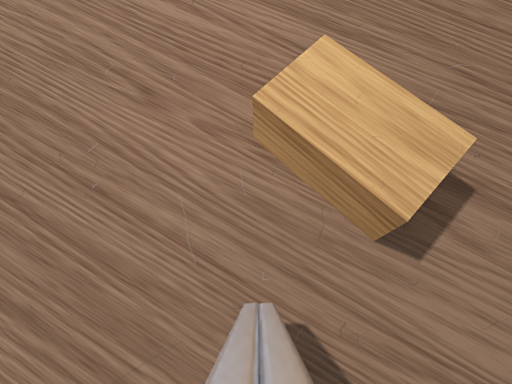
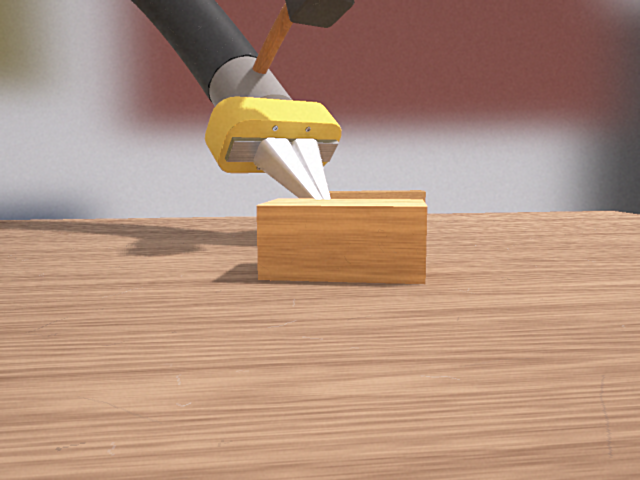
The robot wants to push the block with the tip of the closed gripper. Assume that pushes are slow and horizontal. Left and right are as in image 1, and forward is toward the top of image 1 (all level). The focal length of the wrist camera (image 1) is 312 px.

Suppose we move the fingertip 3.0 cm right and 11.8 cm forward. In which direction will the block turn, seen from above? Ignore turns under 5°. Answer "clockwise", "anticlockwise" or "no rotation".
clockwise

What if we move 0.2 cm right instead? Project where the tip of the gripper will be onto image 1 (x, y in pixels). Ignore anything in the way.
(262, 308)

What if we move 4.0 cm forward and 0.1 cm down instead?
(258, 220)
